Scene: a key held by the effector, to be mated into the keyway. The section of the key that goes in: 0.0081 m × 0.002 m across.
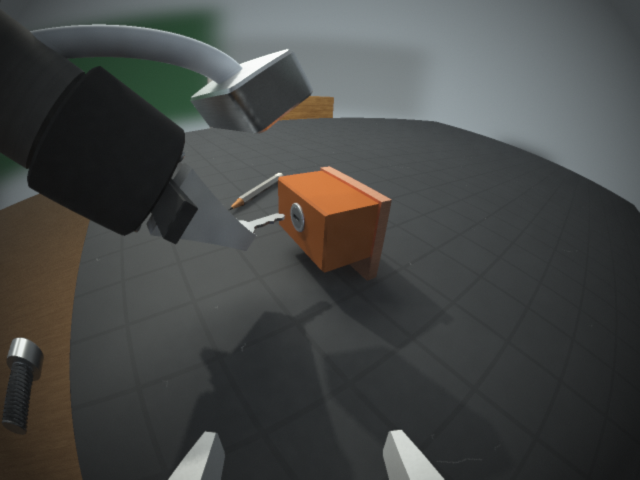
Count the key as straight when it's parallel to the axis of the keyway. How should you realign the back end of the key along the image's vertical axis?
Tilt it up
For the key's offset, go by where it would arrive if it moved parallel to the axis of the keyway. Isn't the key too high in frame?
Yes
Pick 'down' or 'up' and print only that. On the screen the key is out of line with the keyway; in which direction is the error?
up
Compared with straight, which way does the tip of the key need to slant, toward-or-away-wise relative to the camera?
Toward the camera
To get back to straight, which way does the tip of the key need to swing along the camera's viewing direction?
Toward the camera
